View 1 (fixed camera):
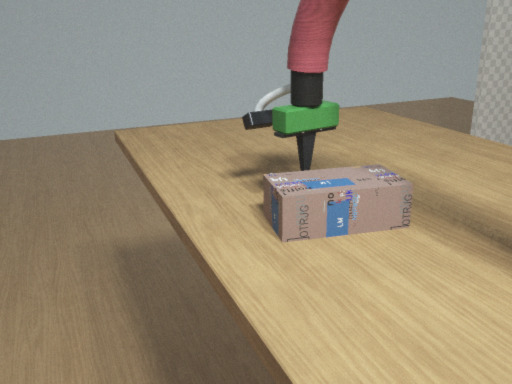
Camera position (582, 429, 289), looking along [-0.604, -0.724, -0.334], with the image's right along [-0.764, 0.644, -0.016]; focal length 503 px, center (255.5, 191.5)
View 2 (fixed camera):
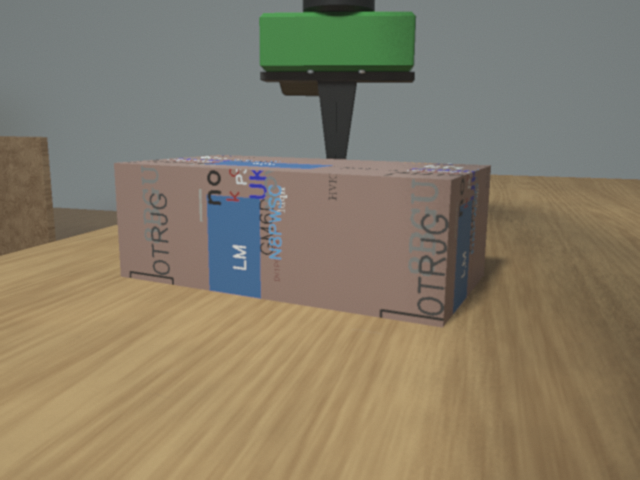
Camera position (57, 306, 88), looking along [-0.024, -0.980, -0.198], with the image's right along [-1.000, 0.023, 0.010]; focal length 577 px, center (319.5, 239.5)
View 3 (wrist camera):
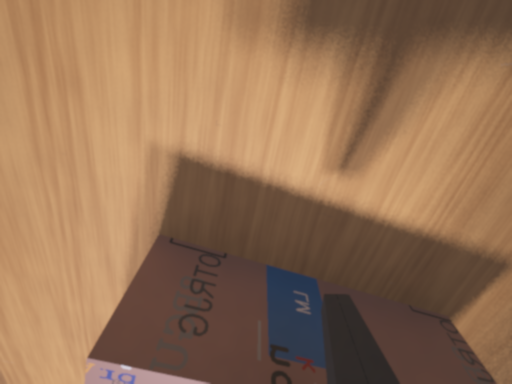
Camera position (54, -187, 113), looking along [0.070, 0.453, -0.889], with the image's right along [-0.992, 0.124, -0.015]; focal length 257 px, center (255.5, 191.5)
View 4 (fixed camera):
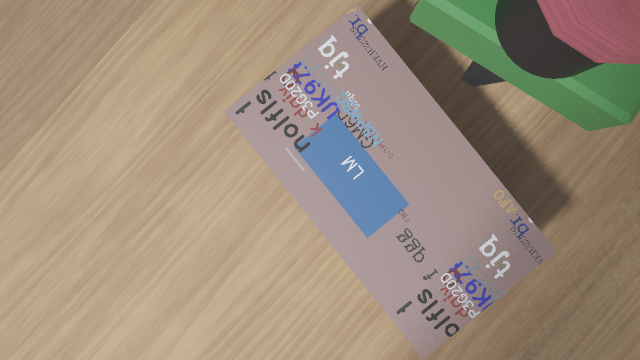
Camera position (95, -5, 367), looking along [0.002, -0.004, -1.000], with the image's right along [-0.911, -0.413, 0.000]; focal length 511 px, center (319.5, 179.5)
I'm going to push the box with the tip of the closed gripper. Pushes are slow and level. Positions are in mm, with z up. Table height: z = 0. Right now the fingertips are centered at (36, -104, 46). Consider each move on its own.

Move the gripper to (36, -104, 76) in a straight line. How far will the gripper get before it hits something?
All the way

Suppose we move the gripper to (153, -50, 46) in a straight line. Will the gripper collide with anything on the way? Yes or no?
Yes

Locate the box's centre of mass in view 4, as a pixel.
(383, 181)
